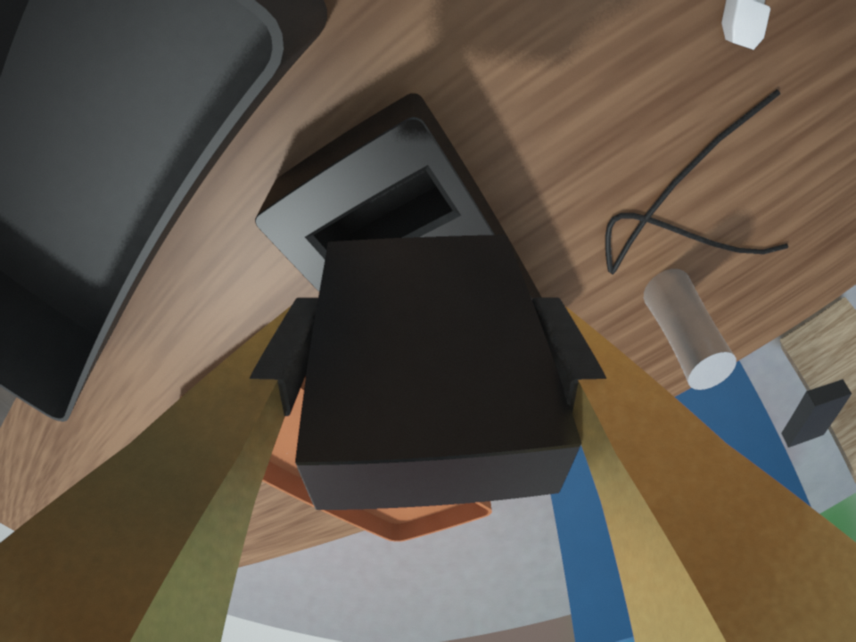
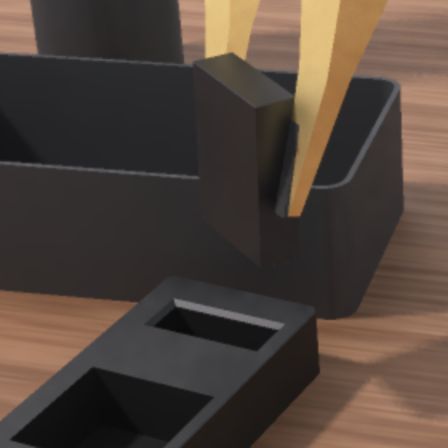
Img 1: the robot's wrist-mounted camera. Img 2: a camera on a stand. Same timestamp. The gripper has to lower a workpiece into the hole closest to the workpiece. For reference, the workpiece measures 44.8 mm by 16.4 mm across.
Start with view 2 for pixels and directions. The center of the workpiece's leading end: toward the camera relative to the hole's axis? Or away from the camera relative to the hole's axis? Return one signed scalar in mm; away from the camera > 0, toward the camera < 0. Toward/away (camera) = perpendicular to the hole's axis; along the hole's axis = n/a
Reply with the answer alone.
-6

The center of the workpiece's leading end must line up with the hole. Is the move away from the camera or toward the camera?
Away

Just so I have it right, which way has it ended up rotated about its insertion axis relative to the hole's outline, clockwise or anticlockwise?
Clockwise

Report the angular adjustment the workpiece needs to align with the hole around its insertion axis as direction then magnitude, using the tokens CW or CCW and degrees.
CCW 31

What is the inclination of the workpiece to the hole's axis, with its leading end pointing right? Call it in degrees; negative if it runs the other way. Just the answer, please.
-2

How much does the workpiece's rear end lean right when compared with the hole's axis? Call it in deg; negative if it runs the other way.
2

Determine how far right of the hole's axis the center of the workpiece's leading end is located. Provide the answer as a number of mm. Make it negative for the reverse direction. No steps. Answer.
16

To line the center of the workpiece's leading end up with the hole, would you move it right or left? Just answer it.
Left

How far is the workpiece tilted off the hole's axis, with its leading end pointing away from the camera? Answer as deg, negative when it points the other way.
1

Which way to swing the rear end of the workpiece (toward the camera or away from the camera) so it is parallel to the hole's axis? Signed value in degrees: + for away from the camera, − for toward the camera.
1
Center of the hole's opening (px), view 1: [380, 225]
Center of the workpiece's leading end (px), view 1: [418, 263]
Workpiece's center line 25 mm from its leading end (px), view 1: [424, 328]
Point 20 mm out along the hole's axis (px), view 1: [377, 259]
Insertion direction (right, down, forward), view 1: [-0.03, -0.68, 0.73]
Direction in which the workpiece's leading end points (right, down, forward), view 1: [-0.07, -0.66, 0.75]
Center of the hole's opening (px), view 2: [214, 324]
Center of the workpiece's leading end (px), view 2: [249, 237]
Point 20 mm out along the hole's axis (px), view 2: [209, 279]
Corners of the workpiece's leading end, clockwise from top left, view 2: [201, 218], [239, 207], [299, 257], [260, 269]
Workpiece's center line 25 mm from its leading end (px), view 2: [247, 177]
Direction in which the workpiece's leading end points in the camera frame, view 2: [-0.03, 0.80, 0.59]
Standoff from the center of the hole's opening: 39 mm
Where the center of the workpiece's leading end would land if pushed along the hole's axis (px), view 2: [257, 328]
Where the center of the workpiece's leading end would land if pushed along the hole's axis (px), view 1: [416, 193]
